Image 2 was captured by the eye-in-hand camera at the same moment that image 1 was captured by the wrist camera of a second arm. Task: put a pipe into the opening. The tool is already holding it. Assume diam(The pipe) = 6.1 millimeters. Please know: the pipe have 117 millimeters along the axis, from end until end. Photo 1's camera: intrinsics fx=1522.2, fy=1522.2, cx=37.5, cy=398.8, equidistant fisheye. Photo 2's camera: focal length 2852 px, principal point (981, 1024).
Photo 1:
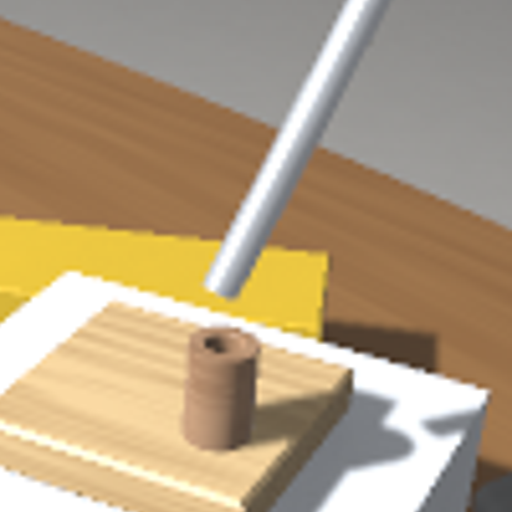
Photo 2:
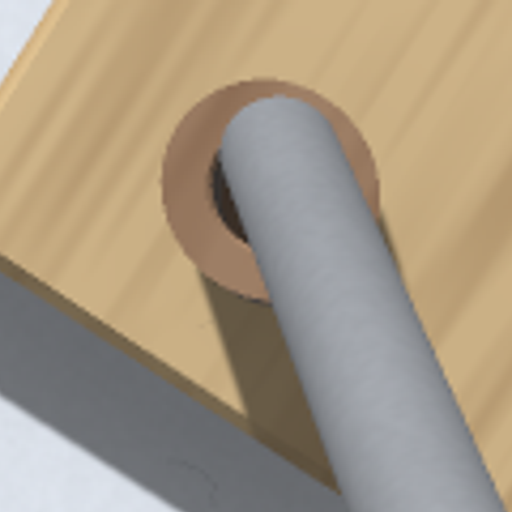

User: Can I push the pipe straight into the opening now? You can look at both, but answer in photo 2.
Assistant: Not yet. Tilt the pipe's back end 9° to the left and 25° toward the top of the picture, pivoting on its tip. Shift the pipe 0.8 mm to the left and 1.3 mm toward the bottom of the picture. Then push it straight in.
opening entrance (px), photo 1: (224, 343)
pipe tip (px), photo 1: (219, 290)
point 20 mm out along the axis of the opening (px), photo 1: (233, 231)
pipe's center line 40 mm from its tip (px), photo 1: (334, 67)
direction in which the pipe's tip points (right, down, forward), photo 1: [-0.42, 0.85, 0.31]
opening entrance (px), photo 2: (271, 191)
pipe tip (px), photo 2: (280, 154)
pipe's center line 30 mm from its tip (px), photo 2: (384, 410)
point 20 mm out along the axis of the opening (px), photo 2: (260, 165)
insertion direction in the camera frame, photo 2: [-0.21, -0.22, 0.95]
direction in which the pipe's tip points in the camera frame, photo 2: [-0.33, -0.60, 0.73]
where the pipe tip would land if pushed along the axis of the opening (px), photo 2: (284, 167)
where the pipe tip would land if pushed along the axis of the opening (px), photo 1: (215, 340)
